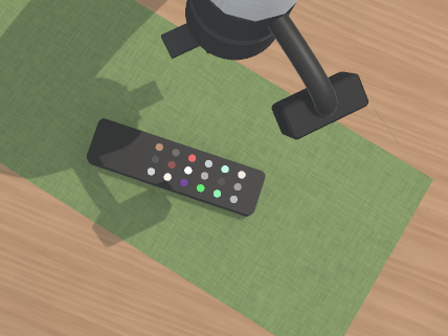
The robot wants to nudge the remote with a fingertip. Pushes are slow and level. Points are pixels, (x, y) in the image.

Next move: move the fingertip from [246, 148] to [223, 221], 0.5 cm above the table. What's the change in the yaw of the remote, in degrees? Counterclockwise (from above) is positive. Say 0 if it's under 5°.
-37
